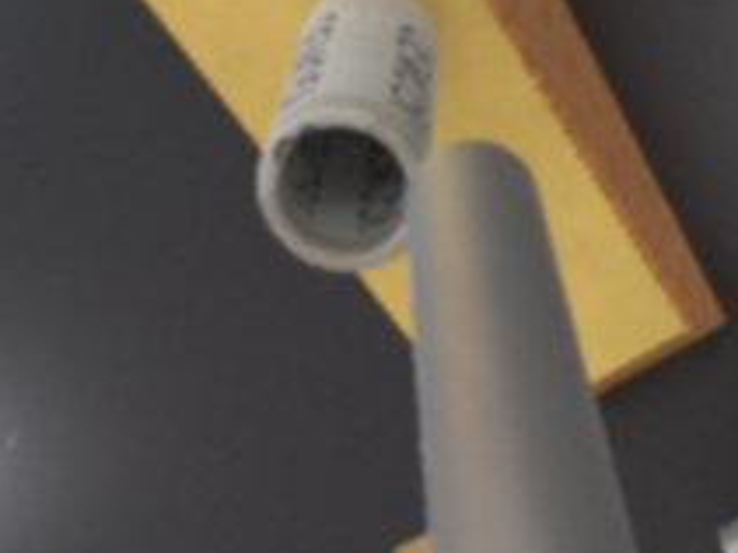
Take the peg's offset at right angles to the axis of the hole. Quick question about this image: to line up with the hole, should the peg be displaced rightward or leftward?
It should be displaced leftward.
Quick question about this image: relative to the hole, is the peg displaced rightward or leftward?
It's displaced rightward.
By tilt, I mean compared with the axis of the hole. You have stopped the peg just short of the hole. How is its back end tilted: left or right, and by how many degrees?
Right, 4°
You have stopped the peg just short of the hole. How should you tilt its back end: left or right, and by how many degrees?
Left, 4°
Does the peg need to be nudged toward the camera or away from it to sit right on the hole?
Away from it
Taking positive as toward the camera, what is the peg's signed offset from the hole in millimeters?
+5 mm
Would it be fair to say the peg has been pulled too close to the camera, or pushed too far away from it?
pulled
